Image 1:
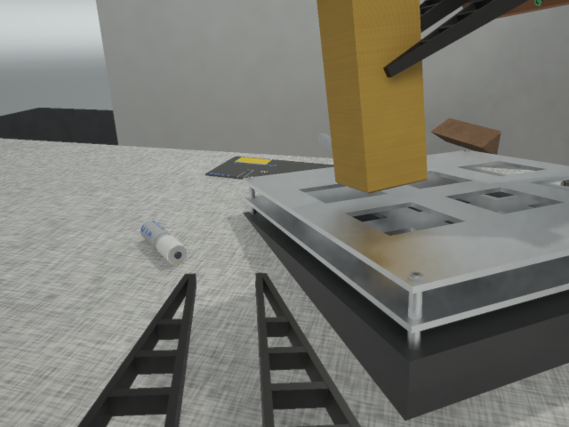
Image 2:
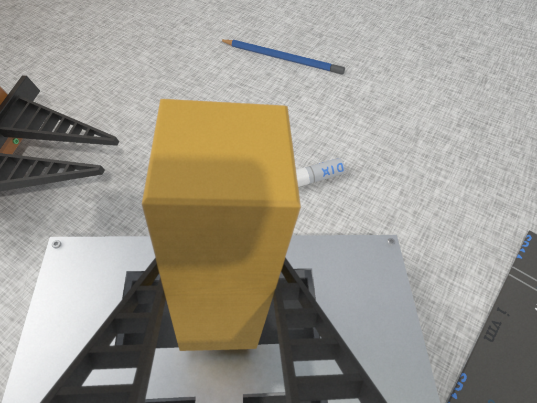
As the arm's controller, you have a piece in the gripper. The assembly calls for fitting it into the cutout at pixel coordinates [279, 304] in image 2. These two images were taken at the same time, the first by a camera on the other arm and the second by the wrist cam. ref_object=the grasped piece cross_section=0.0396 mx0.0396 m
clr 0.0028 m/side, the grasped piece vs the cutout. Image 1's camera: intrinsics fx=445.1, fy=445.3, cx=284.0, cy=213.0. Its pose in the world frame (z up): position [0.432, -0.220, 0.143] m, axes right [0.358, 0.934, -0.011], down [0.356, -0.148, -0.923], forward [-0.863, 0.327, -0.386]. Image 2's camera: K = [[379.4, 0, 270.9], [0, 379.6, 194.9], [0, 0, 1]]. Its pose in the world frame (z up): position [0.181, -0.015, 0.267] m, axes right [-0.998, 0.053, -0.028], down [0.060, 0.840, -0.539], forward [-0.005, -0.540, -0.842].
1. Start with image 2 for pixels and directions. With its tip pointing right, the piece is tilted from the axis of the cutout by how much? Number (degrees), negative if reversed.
-1

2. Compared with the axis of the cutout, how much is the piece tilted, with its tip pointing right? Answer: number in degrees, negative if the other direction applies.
-1

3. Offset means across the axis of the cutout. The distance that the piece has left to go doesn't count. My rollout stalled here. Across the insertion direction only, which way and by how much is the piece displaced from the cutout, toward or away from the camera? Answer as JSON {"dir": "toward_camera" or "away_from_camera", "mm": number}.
{"dir": "toward_camera", "mm": 14.0}

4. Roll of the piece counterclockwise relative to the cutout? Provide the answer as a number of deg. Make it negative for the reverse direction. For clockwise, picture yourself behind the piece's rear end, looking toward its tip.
0

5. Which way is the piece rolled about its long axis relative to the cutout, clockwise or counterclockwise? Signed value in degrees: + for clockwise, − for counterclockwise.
0

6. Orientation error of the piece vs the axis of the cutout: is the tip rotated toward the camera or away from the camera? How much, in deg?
toward, 4°

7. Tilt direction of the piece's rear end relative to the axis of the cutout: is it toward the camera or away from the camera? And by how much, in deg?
away, 4°
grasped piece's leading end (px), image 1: (379, 182)
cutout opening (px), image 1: (341, 191)
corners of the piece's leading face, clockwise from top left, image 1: (338, 183), (388, 172), (424, 180), (369, 193)
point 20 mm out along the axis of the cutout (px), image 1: (340, 162)
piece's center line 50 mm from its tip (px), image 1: (373, 97)
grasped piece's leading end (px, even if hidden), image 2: (219, 313)
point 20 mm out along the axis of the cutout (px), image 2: (283, 293)
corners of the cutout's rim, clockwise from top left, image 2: (241, 269), (312, 268), (320, 342), (242, 345)
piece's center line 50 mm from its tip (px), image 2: (220, 273)
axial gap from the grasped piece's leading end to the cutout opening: 12.0 mm
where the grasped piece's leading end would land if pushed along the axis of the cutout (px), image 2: (219, 319)
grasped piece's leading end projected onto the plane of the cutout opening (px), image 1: (379, 201)

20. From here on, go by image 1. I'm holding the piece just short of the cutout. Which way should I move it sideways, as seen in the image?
Left.
